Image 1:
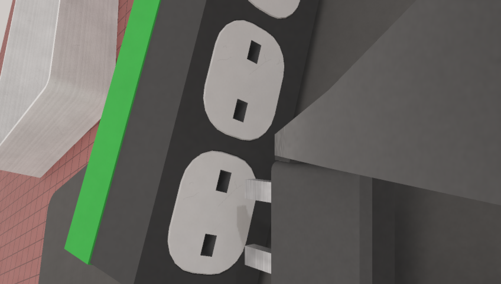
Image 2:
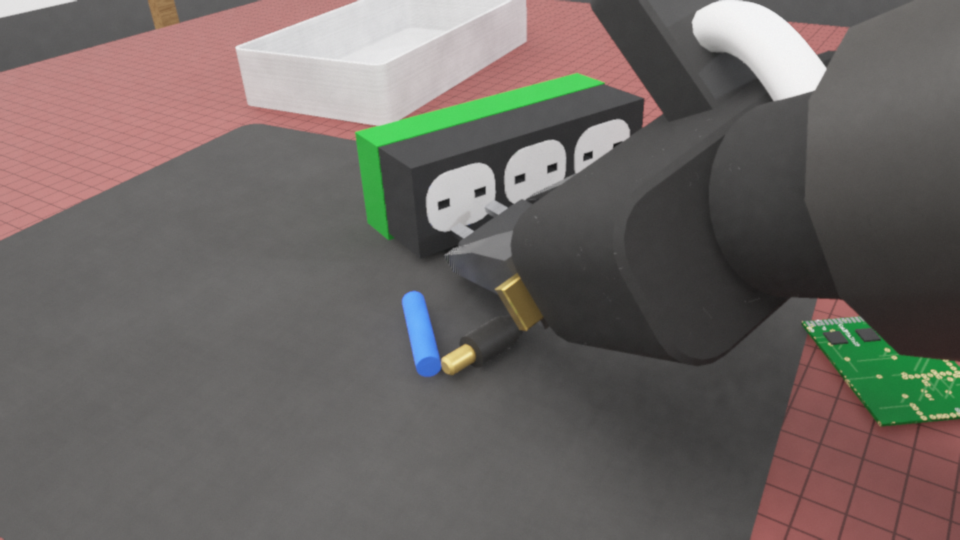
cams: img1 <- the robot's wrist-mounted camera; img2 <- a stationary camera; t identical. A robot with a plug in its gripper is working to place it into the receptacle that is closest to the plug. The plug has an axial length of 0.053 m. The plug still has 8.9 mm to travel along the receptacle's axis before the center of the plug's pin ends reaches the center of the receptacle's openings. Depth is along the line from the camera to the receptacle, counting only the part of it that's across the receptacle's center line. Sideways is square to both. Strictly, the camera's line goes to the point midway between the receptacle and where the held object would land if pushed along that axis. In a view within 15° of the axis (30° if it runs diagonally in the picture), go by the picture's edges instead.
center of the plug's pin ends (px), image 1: (248, 221)
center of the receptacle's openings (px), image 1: (216, 213)
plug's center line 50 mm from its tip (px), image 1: (374, 249)
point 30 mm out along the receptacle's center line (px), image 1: (276, 229)
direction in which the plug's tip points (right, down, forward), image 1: [-0.63, 0.00, 0.77]
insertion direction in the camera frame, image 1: [-0.64, -0.03, 0.77]
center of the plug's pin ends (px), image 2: (472, 217)
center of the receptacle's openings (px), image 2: (462, 198)
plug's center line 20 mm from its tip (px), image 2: (495, 231)
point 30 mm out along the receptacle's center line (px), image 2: (495, 219)
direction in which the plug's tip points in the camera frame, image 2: [-0.58, -0.39, 0.71]
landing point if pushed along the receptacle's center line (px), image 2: (462, 210)
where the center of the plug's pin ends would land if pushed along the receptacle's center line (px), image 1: (232, 216)
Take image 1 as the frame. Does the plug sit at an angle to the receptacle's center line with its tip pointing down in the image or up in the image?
down
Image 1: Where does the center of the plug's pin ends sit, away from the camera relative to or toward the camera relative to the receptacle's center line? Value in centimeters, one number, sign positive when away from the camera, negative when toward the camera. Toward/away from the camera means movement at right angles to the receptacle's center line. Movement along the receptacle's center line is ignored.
0.73
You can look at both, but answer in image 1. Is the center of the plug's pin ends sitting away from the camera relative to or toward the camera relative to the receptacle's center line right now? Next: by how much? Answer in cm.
away, 0.73 cm
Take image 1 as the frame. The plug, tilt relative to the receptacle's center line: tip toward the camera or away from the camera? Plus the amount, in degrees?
away, 1°
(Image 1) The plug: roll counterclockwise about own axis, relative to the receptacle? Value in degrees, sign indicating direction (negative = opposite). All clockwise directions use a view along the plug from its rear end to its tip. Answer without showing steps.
15
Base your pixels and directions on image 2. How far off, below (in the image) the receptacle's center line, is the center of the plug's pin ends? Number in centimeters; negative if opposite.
0.53
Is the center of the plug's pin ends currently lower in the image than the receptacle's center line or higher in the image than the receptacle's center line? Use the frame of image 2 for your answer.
lower
